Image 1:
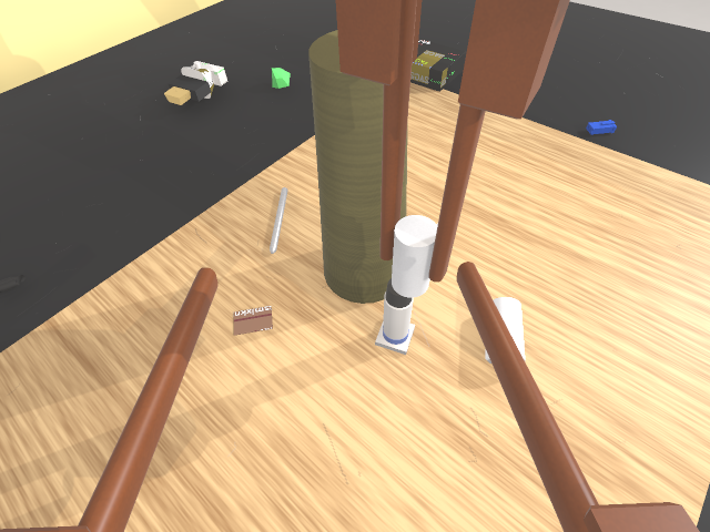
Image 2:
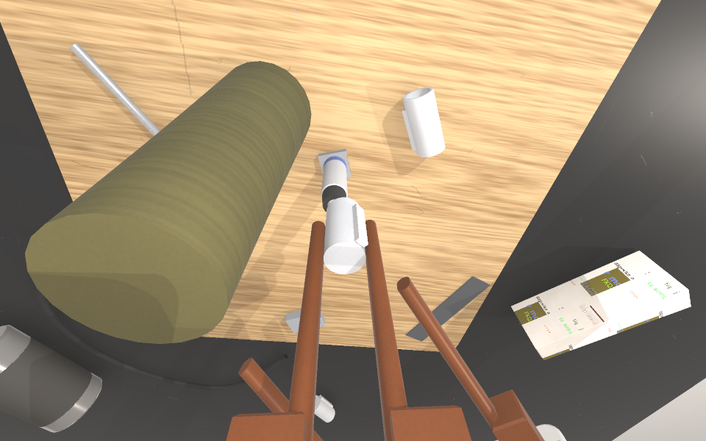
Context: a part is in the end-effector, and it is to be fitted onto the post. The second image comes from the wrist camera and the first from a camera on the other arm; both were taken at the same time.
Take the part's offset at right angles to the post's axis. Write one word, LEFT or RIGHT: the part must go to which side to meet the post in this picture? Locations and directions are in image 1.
LEFT

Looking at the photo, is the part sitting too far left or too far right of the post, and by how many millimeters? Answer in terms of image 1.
Too far right, 4.5 mm

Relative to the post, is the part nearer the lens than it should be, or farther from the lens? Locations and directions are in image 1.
Nearer

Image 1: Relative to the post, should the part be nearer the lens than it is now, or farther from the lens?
Farther
